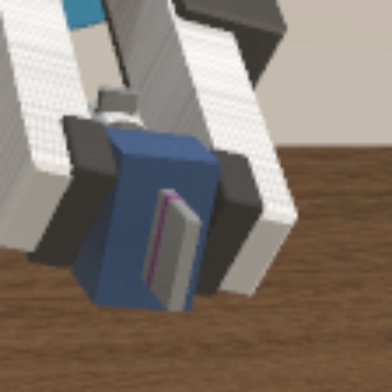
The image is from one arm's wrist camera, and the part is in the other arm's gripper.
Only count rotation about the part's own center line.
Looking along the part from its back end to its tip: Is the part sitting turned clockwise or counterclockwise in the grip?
clockwise
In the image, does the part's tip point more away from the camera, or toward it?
toward
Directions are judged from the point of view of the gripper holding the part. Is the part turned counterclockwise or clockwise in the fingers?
clockwise
